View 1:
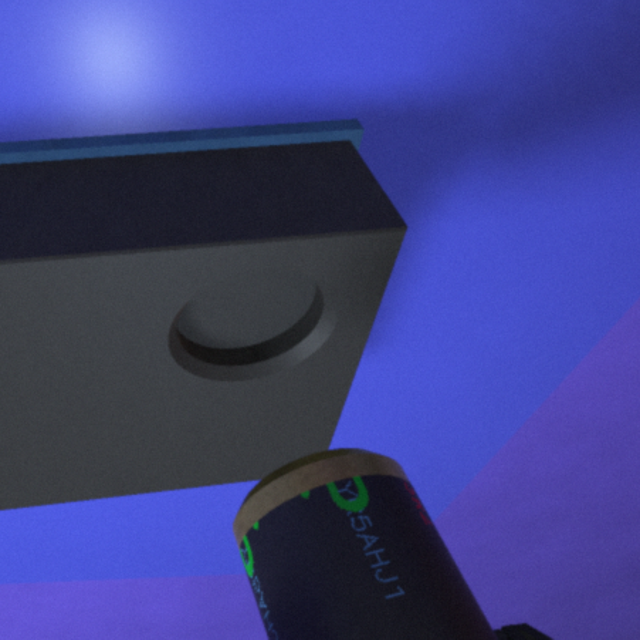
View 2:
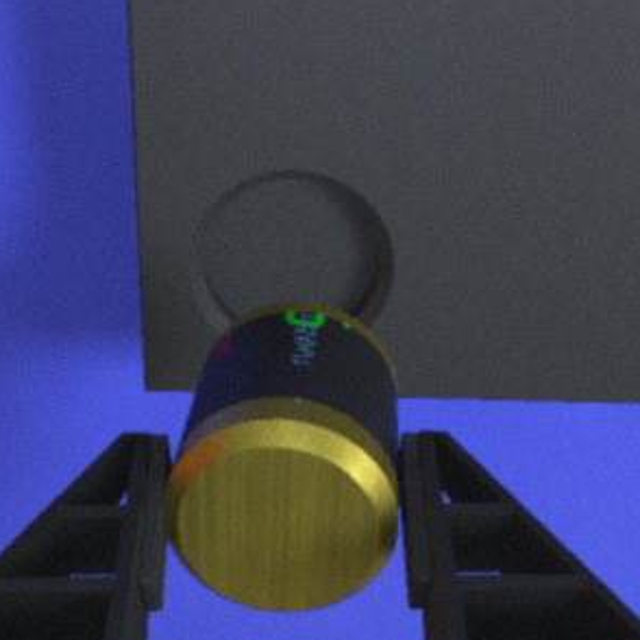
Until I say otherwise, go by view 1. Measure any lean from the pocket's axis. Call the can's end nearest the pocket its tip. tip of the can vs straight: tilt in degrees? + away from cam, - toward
-2°
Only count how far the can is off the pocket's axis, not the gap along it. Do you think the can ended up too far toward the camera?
Yes
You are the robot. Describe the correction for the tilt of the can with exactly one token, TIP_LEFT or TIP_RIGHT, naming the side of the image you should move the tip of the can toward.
TIP_RIGHT
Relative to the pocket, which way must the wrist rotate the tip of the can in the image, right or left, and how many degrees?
Right, 4 degrees
